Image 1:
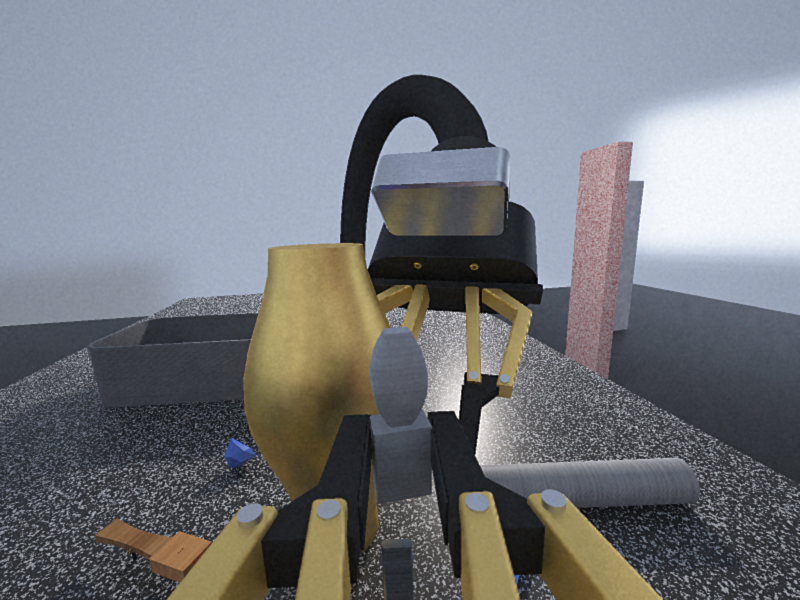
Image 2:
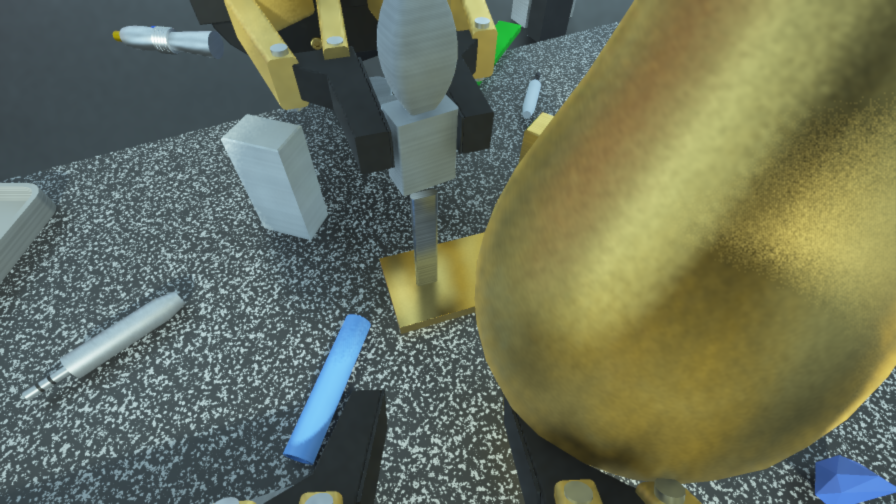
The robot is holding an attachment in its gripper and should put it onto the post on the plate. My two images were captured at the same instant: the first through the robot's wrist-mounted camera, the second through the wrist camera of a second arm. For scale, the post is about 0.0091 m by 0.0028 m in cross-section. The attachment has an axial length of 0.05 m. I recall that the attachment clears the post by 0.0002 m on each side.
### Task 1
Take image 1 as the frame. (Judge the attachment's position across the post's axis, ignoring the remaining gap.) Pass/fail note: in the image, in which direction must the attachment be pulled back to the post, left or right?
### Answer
Left
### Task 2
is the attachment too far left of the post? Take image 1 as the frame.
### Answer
no
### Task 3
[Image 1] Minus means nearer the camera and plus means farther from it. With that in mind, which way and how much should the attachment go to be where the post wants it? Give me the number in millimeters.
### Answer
-6.5 mm
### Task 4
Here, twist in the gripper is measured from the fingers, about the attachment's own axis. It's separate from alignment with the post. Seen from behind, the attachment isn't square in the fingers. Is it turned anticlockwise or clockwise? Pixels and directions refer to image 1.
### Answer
anticlockwise
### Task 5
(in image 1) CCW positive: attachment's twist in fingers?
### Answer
+10.0°
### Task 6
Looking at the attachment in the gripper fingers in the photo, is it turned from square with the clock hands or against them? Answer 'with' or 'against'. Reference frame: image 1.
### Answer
against
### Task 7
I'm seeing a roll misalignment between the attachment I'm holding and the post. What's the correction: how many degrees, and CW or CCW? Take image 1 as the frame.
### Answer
10.0° CW
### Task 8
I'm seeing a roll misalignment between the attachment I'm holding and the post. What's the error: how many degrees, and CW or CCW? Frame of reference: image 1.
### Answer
10.0° CCW
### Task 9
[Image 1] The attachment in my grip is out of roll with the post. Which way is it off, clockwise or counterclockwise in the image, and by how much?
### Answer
Counterclockwise, by 10.0°.
